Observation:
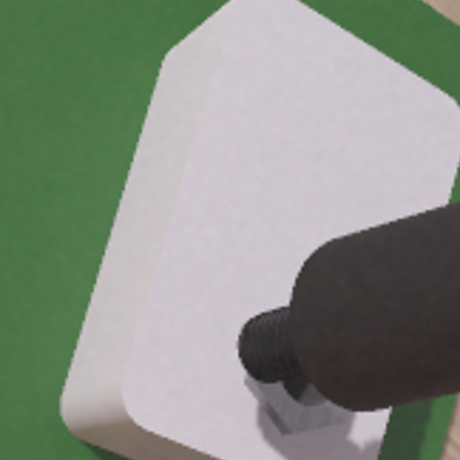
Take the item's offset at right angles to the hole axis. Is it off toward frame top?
Yes
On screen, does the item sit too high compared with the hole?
Yes
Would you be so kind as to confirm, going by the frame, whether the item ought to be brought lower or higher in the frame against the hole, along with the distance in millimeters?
Lower, 4 mm
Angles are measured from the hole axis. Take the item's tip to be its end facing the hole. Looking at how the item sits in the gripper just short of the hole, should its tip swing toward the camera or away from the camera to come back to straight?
Its tip should swing 5° away from the camera.
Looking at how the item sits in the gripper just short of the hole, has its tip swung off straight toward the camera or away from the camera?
Its tip has swung 5° toward the camera.
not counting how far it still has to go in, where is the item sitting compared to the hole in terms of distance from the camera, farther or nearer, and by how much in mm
nearer, 13 mm
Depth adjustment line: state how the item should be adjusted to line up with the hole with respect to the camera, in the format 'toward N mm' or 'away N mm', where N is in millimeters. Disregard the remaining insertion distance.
away 13 mm
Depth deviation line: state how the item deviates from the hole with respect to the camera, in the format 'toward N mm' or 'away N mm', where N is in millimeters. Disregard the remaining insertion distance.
toward 13 mm
